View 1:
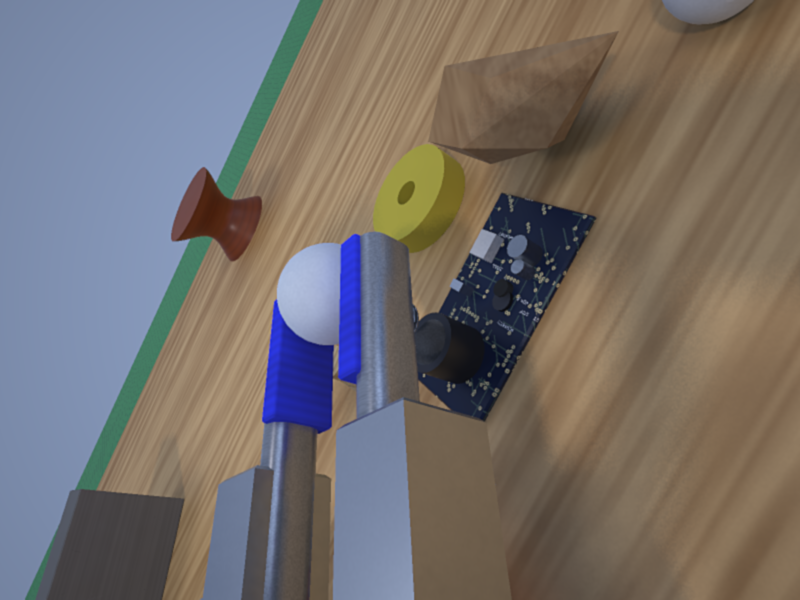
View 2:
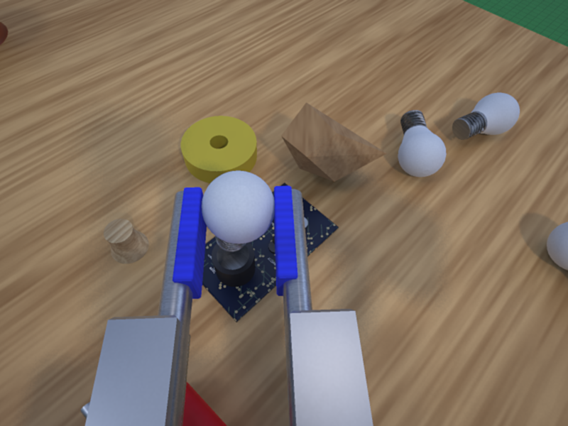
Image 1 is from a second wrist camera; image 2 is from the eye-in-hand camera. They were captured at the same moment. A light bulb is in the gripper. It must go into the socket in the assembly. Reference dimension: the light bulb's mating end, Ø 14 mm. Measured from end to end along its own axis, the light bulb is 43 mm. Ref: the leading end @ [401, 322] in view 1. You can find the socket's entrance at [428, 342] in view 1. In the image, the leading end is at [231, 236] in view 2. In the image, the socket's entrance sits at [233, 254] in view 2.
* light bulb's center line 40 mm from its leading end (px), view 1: [298, 282]
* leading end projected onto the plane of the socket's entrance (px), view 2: [233, 248]
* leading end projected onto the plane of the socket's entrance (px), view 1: [427, 333]
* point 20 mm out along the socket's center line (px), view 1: [377, 322]

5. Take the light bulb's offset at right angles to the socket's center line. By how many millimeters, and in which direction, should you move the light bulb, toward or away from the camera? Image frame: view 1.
2 mm toward the camera
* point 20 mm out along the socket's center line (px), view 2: [228, 232]

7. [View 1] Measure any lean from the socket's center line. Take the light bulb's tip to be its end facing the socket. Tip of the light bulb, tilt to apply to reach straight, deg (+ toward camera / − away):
13°

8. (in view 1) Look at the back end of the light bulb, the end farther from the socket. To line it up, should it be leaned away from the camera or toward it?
Away
